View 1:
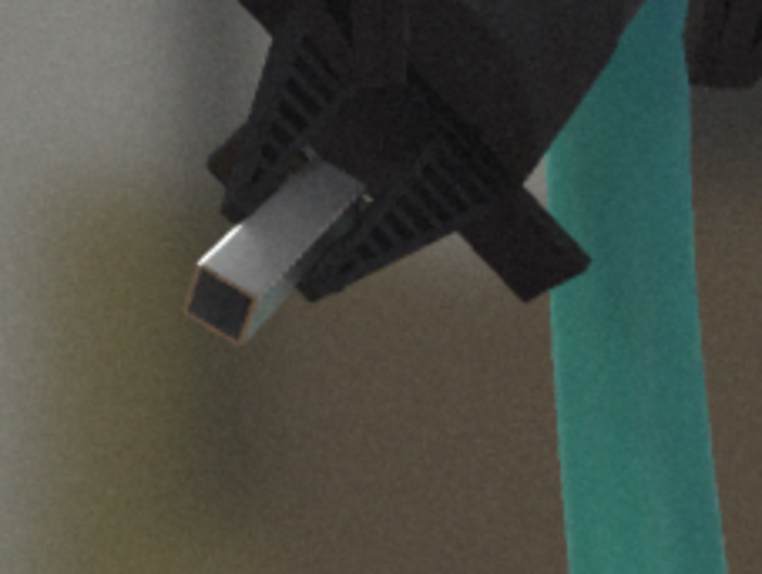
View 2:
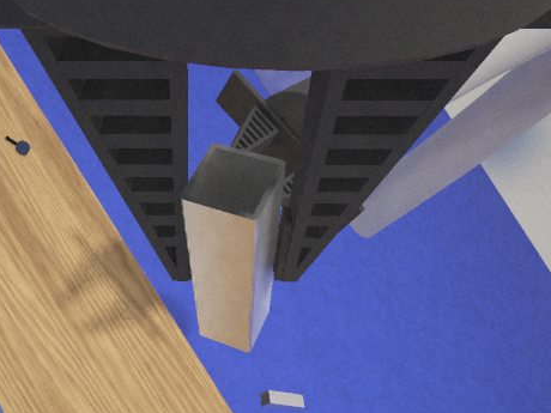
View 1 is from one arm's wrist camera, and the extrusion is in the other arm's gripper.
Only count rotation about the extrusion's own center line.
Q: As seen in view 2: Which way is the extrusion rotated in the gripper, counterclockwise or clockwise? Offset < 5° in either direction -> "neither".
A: clockwise
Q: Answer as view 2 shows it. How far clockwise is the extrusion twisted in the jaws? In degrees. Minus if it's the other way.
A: 24
